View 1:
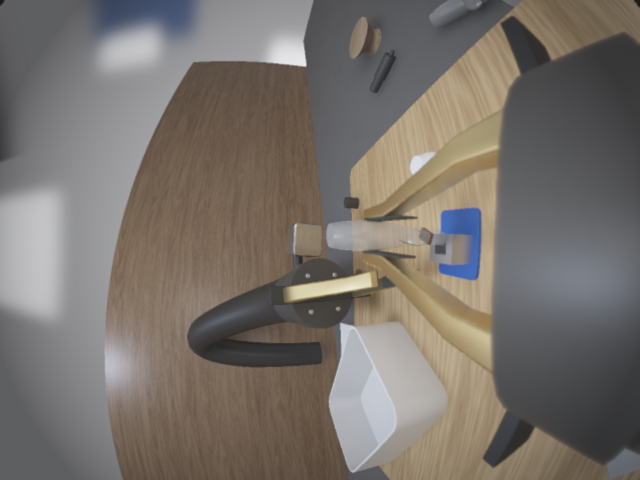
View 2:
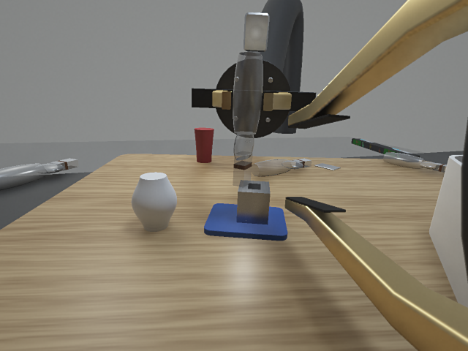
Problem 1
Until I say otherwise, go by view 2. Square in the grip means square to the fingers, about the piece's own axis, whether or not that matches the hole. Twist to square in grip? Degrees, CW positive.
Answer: -22°

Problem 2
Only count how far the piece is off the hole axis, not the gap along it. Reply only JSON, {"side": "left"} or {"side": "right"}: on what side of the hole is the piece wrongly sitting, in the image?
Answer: {"side": "left"}

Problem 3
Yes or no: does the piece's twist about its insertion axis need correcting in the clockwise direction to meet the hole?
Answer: No

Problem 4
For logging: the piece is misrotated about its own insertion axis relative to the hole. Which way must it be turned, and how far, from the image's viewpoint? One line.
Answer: counterclockwise 22 degrees

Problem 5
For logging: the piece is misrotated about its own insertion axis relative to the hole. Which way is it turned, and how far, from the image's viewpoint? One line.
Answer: clockwise 22 degrees
